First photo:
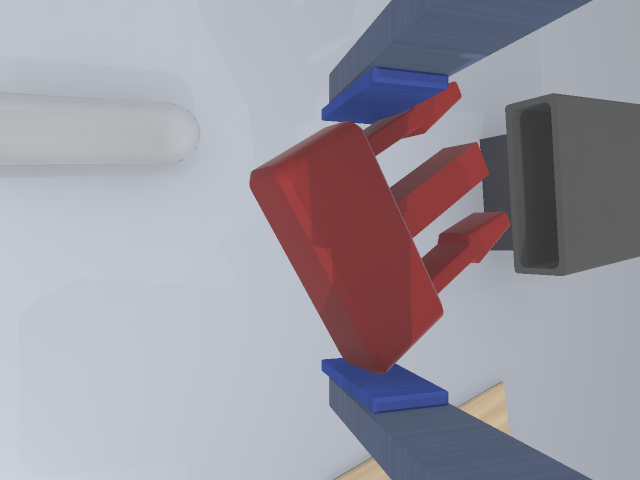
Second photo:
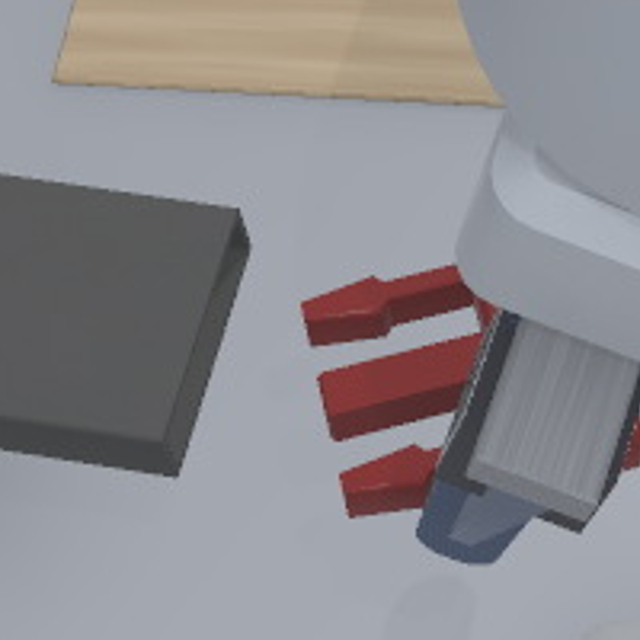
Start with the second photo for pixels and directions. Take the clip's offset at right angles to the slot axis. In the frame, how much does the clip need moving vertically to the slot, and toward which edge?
6.2 mm, toward the top edge

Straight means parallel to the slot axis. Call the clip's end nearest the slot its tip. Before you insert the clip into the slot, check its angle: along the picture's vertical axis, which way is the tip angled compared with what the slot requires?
Down

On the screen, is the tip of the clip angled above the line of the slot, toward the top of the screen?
No

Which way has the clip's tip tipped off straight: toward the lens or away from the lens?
Toward the lens, by 13°.
